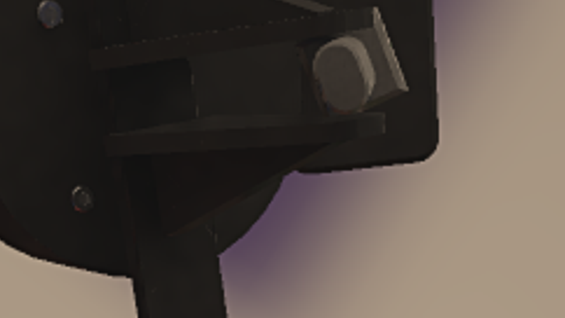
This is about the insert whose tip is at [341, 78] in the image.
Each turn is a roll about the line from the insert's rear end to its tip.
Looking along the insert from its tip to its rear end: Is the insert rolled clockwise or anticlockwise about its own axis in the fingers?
anticlockwise
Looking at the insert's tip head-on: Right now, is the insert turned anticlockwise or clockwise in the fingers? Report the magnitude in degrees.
anticlockwise, 15.5 deg
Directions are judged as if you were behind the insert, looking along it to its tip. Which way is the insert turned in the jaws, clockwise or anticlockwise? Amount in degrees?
clockwise, 15.5 deg
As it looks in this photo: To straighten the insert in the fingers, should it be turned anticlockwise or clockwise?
clockwise
